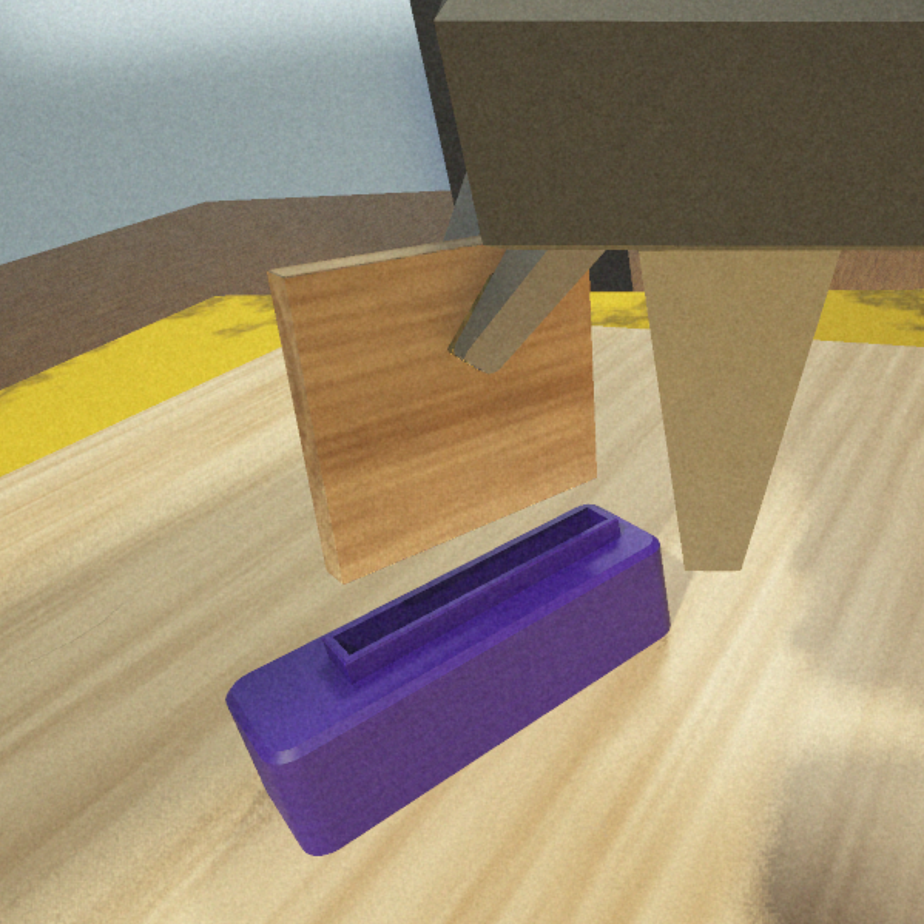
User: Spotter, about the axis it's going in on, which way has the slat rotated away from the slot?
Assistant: Counterclockwise
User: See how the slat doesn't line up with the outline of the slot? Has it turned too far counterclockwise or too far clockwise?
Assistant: counterclockwise
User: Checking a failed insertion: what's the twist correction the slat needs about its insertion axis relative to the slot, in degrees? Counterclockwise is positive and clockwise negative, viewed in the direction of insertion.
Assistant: -4°
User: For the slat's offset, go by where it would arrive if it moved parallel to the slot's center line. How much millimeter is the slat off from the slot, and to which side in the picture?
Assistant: 1.2 mm to the right
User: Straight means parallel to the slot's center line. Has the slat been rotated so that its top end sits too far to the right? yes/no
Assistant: yes
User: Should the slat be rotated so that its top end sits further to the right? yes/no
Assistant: no
